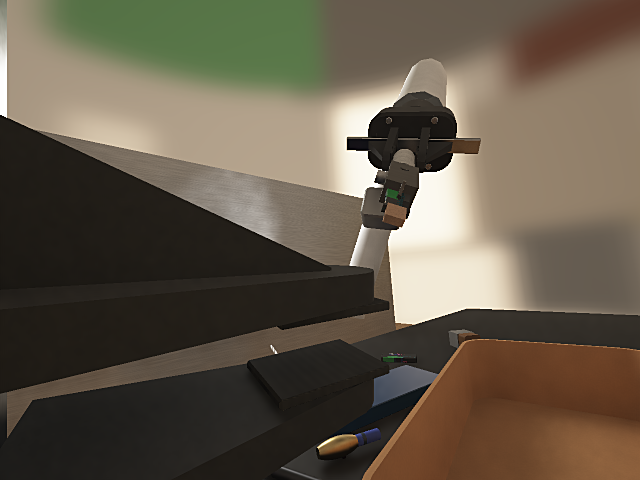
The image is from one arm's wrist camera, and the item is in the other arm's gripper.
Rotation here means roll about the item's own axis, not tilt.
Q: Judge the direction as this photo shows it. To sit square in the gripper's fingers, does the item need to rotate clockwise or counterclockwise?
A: Counterclockwise
